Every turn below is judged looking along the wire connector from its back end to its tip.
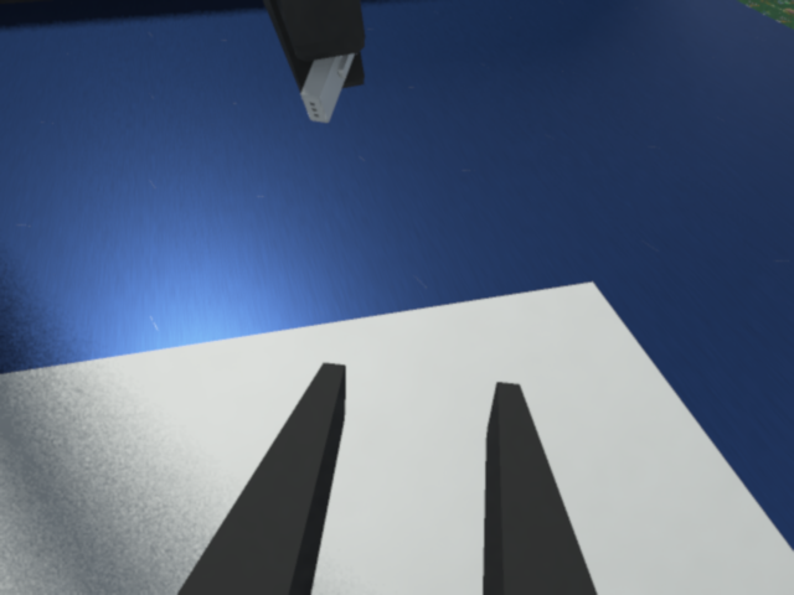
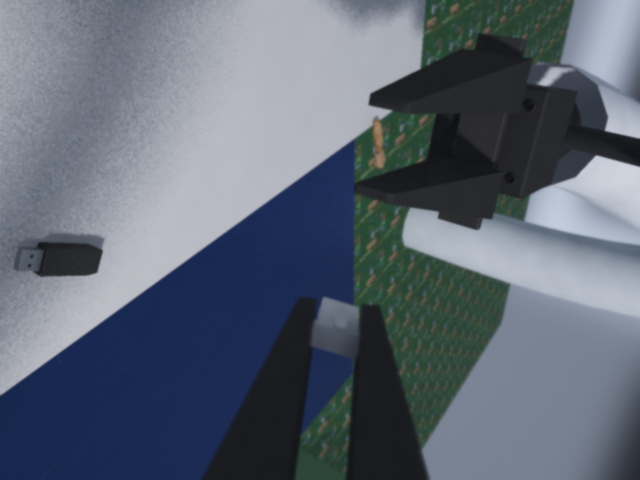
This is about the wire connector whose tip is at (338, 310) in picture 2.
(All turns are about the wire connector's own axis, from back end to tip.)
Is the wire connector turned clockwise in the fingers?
yes
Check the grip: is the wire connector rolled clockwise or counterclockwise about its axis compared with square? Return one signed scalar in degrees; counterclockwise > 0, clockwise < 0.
-11
